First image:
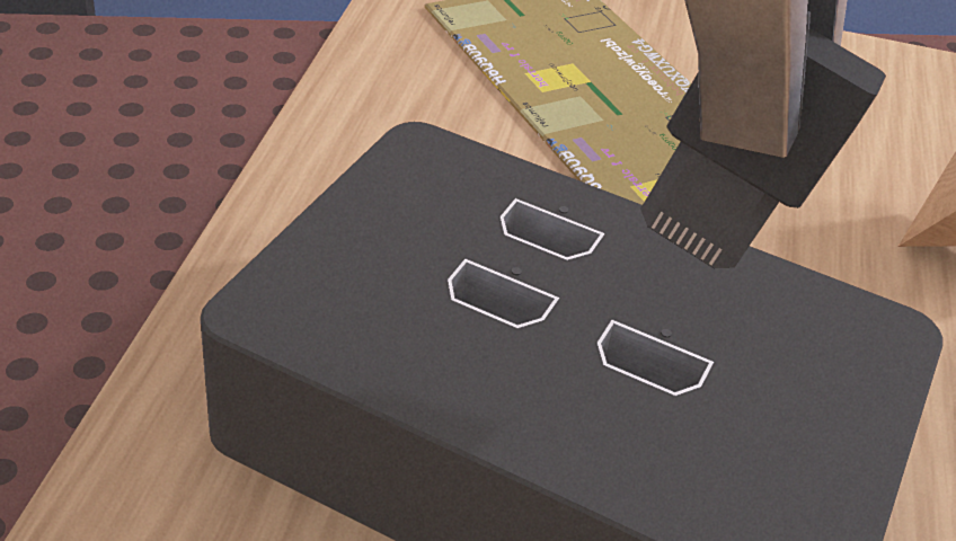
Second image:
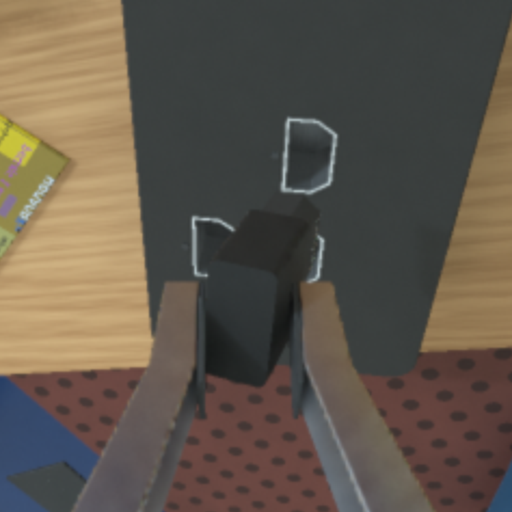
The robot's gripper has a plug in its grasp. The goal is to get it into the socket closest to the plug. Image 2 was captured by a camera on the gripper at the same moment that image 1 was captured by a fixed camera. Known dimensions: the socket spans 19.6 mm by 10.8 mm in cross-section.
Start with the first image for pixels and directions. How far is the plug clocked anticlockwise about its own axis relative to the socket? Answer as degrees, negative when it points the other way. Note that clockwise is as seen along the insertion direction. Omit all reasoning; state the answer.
0
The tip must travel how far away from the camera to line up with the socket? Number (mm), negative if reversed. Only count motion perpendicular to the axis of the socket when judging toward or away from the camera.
-1.0
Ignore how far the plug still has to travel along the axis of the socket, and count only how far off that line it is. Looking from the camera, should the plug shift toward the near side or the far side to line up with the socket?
Near side
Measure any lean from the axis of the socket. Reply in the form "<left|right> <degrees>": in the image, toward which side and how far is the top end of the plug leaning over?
right 15
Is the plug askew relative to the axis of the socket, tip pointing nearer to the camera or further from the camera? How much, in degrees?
nearer, 9°
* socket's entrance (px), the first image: [650, 360]
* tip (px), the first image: [687, 236]
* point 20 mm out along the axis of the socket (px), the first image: [672, 281]
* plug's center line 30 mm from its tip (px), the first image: [779, 93]
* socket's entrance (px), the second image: [309, 157]
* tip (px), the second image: [294, 234]
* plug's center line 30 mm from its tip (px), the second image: [253, 300]
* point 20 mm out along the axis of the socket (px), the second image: [302, 208]
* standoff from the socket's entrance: 29.8 mm
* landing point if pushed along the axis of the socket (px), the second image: [304, 156]
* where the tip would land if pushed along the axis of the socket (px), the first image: [654, 357]
